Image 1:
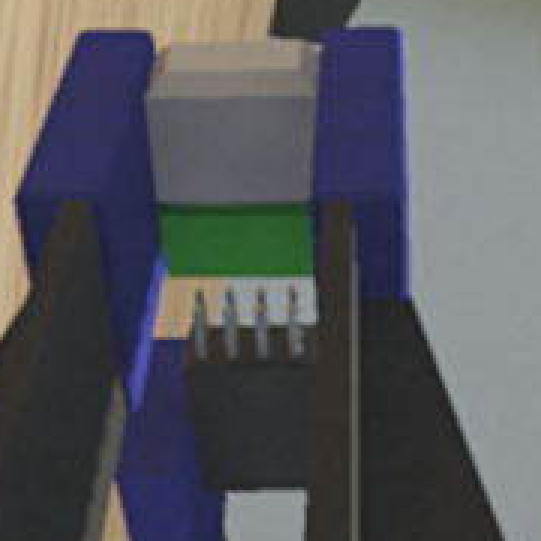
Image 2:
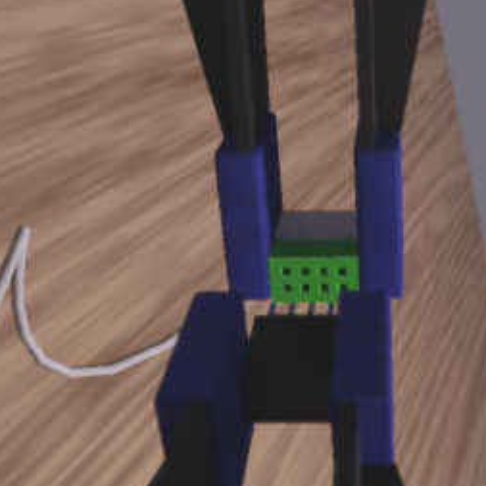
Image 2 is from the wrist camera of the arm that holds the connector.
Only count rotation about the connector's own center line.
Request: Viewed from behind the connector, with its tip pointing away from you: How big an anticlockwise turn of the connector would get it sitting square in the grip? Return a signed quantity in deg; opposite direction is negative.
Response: 0
